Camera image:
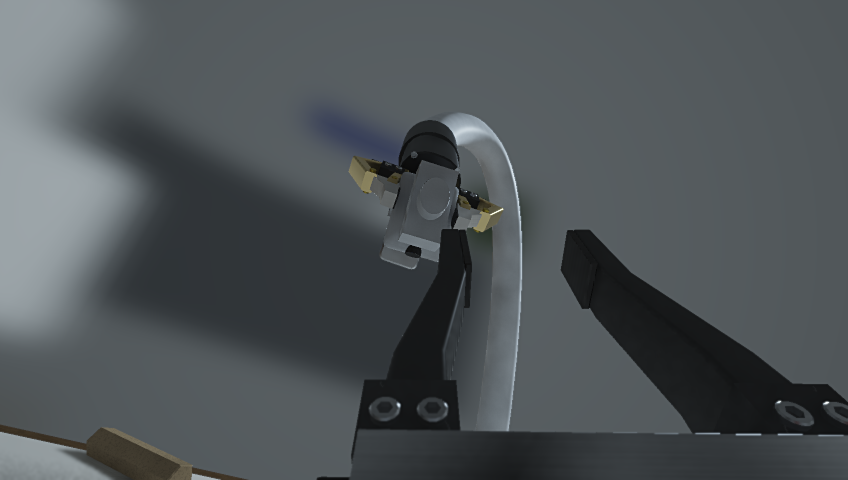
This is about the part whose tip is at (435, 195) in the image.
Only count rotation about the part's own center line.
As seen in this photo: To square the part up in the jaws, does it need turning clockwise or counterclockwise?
clockwise
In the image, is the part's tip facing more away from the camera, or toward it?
toward
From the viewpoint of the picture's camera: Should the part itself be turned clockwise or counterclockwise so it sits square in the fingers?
clockwise
